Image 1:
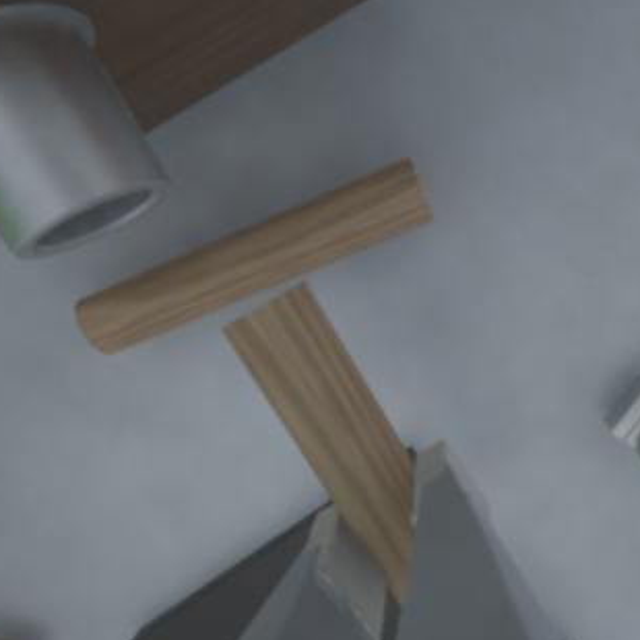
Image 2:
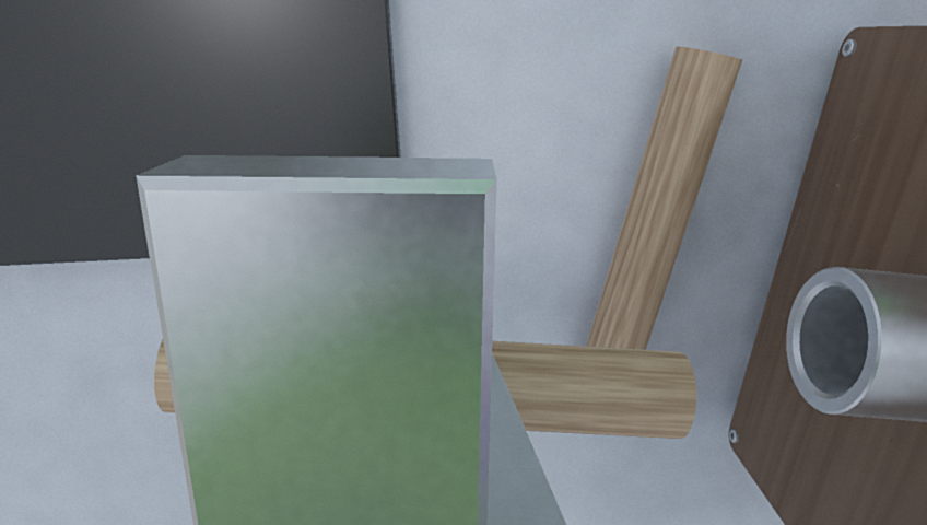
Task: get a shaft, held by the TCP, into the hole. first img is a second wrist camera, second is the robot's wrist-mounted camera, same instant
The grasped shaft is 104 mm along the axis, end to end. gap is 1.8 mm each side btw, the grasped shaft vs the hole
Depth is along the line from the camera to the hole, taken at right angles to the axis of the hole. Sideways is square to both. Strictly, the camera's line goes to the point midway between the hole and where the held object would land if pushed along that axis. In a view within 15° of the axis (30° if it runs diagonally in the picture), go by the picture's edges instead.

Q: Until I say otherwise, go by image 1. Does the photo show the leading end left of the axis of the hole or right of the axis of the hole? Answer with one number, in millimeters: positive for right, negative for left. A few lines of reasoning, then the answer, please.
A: Leading end at (263, 304), hole at (98, 221)
Gap along the axis ≈ 25.6 mm
Pushed straight in, it lands at (186, 175)
Its miss has a component of 100.2 px right
Scale that way ≈ 5.83 px/mm
Offset = 100.2 / 5.83 = 17.2 mm
=> +17.2
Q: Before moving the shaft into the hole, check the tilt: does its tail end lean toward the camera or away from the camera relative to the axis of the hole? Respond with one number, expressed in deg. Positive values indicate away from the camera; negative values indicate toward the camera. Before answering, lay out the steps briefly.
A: If it were straight, the shaft would be seen about 90° from end-on
It's seen about 90° from end-on
Its tail end leans 90 - 90 = 0°
=> 0
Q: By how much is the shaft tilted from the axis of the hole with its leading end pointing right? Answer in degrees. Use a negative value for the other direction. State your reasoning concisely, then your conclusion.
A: Leading end at (263, 304)
50 mm back along its center line: (395, 515)
If it were straight, that would be at (389, 517)
The difference has a component of 5.8 px right
At about 4.82 px/mm, that's 5.8 / 4.82 = 1.2 mm
Its tail end leans asin(1.2 / 50) = 1° that way, so its leading end points left
=> -1
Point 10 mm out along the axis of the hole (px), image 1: (131, 273)
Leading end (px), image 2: (678, 394)
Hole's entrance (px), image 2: (827, 339)
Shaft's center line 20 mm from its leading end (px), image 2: (585, 389)
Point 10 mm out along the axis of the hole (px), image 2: (779, 335)
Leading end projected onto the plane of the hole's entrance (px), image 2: (794, 404)
